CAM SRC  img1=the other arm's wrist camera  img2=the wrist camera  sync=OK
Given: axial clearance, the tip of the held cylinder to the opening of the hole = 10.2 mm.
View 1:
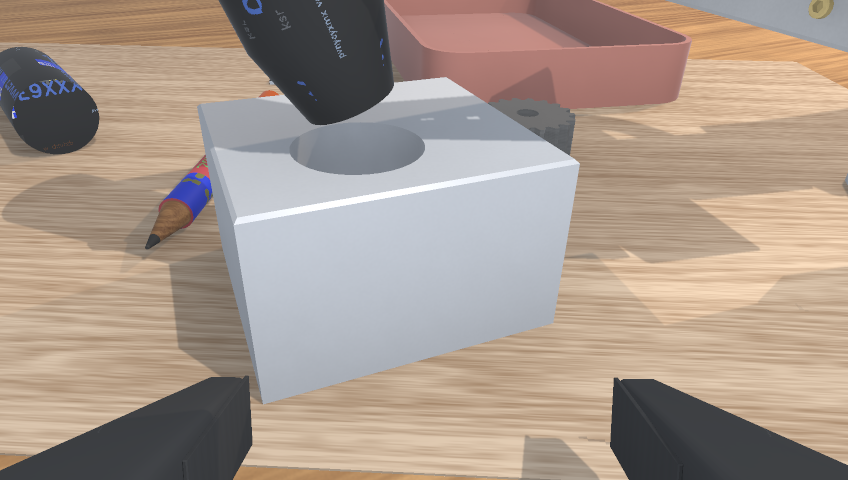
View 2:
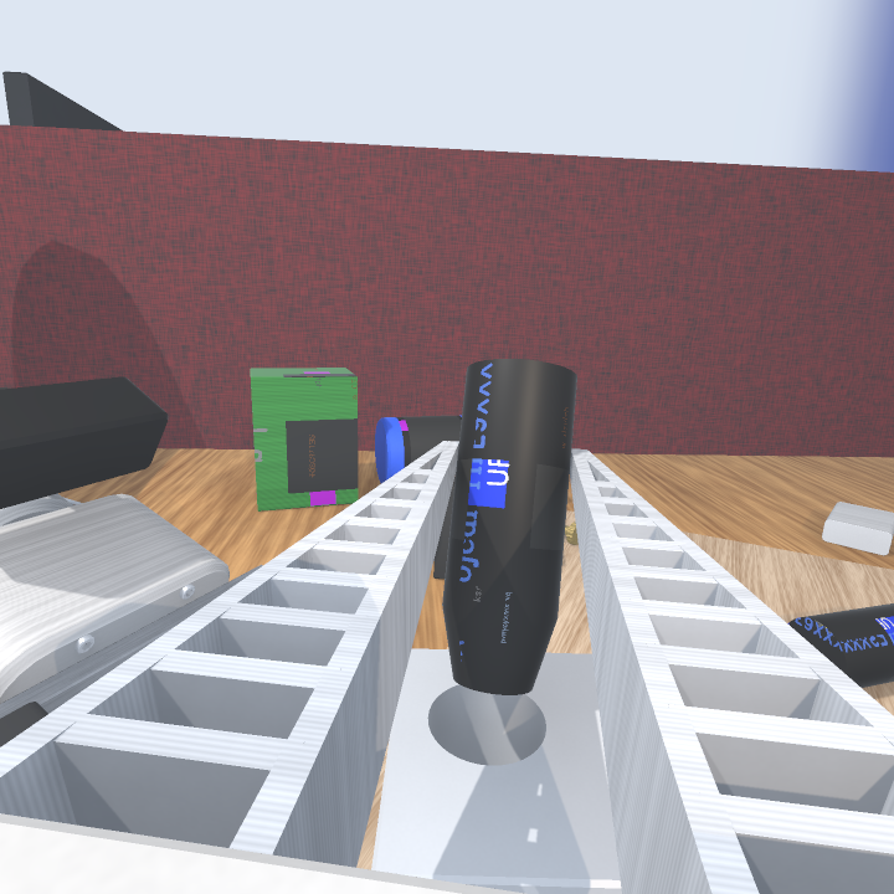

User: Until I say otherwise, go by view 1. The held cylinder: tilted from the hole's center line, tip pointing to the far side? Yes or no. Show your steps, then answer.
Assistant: If it were straight, the held cylinder would be seen about 72° from end-on
It's seen about 71° from end-on
Its back end leans 72 - 71 = 1° to the near side, so its tip points to the far side
So: yes
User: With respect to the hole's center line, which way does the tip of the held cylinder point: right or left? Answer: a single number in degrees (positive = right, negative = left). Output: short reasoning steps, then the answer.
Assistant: Tip at (350, 100)
10 mm back along its center line: (330, 56)
If it were straight, that would be at (348, 52)
The difference has a component of 18.0 px left
At about 4.91 px/mm, that's 18.0 / 4.91 = 3.7 mm
Its back end leans asin(3.7 / 10) = 22° that way, so its tip points right
So: 22
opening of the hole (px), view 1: (357, 146)
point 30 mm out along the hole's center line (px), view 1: (352, 3)
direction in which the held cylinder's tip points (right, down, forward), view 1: [0.35, 0.77, 0.54]
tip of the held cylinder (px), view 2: (492, 682)
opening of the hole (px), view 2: (486, 719)
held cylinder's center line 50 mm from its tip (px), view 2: (511, 483)
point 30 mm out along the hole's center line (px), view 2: (492, 613)
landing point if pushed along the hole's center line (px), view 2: (490, 716)
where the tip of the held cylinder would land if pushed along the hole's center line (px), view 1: (352, 144)
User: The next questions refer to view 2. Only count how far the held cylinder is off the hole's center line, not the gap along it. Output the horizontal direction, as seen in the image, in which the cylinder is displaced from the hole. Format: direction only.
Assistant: right
